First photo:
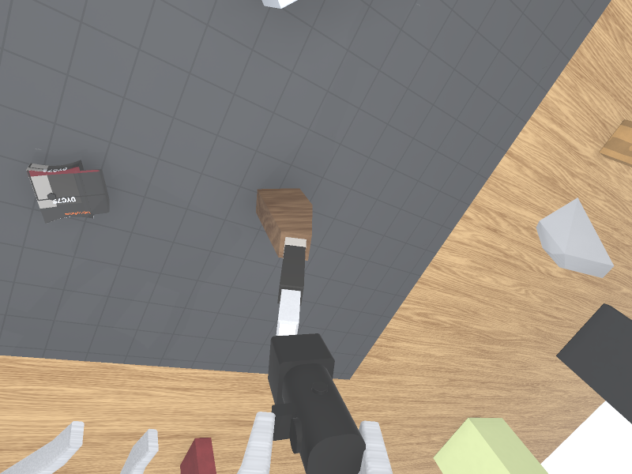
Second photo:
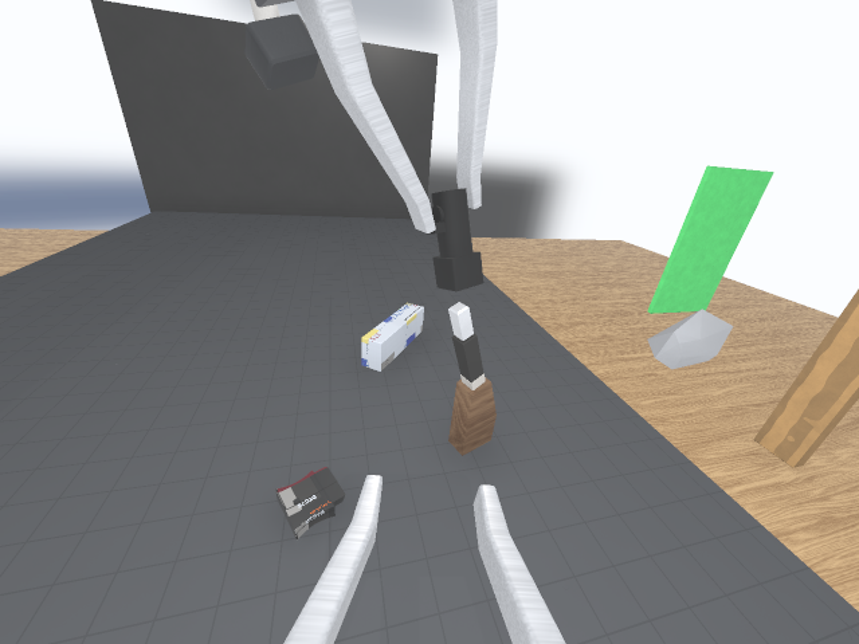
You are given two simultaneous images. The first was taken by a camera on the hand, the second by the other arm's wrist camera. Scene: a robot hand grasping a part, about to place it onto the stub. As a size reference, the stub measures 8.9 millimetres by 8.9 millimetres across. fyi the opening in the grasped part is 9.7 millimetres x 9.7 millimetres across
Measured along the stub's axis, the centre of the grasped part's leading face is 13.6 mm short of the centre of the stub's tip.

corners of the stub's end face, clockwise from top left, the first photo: [279, 323], [296, 325], [294, 337], [278, 335]
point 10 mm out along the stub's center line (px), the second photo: [455, 293]
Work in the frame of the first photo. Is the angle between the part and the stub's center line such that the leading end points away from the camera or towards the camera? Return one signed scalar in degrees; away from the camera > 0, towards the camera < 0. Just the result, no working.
14
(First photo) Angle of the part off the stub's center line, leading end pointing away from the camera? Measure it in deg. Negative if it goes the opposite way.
14
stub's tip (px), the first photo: [287, 330]
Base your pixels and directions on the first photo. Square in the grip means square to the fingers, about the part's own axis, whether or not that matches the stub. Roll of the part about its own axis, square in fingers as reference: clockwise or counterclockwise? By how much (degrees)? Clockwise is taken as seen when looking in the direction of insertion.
counterclockwise, 2°
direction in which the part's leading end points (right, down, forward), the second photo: [0.15, 0.94, 0.31]
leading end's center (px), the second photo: [460, 285]
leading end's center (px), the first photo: [294, 356]
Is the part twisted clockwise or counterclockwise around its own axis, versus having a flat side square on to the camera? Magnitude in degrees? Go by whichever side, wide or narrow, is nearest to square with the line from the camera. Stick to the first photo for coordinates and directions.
clockwise, 24°
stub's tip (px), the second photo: [458, 306]
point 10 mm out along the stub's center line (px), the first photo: [285, 348]
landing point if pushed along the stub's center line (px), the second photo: [463, 304]
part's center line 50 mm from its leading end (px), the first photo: [335, 457]
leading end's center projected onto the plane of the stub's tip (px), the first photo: [295, 332]
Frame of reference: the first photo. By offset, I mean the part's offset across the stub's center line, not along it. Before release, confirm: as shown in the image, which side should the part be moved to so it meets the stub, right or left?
Left
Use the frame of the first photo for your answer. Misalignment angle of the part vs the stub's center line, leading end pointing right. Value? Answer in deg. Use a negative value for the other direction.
-15
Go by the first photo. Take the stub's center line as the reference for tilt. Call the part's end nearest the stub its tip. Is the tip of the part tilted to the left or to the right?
The tip is tilted to the left.
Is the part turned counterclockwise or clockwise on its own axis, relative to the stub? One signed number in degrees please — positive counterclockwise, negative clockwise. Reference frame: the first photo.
0
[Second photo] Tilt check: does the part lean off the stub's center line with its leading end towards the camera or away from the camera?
towards
